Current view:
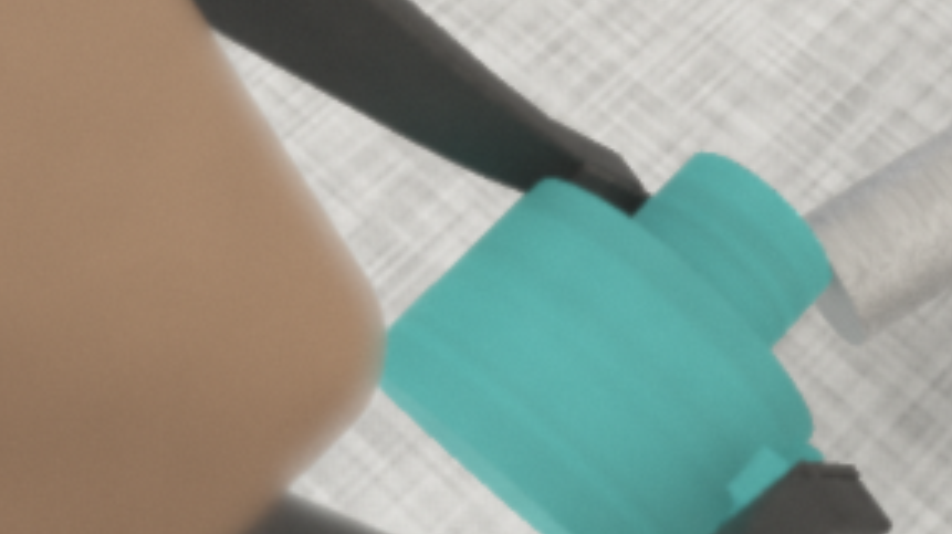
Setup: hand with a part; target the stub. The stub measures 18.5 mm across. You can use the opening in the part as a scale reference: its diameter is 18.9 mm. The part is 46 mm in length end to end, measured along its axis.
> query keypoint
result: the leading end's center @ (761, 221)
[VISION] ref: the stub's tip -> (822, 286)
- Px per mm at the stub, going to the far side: 2.0

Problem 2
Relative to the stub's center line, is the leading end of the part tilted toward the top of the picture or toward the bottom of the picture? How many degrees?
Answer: 15 degrees up

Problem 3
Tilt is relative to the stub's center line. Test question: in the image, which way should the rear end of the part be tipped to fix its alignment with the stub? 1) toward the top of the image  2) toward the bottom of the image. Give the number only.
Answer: 1
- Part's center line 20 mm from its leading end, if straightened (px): (626, 303)
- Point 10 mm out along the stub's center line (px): (758, 326)
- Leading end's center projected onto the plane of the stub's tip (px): (782, 208)
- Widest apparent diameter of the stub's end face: 142 px
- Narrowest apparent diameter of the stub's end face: 36 px

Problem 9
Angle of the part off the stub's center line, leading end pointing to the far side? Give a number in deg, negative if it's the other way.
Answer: 6

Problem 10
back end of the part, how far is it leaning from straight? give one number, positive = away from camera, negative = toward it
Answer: -6°
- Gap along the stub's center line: 3.3 mm
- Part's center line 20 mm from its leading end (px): (655, 334)
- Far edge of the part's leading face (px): (739, 240)

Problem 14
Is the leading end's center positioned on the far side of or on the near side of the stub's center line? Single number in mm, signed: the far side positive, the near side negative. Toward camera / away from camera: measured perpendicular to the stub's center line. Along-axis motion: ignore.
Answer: -3.3
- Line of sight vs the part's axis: 70 degrees
